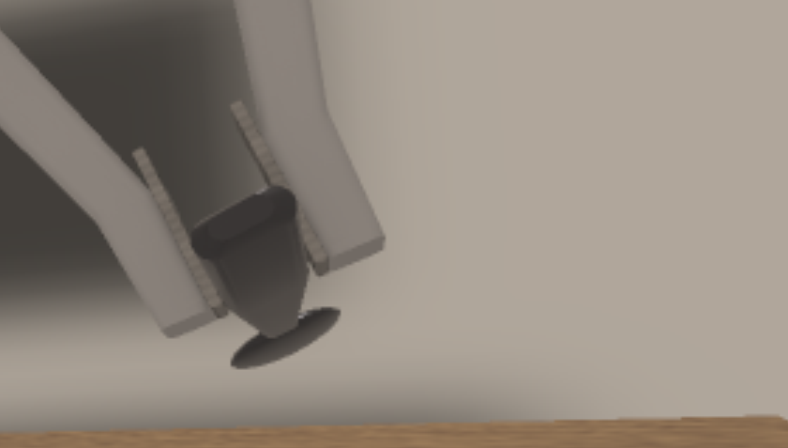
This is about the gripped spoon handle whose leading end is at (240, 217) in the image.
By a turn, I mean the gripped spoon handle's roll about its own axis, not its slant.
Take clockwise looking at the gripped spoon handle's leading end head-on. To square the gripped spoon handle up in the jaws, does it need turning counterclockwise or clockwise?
clockwise
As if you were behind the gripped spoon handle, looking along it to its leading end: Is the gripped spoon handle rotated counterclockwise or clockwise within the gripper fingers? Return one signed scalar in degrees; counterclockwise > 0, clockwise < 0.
-5
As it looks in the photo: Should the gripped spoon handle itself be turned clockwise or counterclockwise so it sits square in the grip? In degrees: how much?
5° clockwise
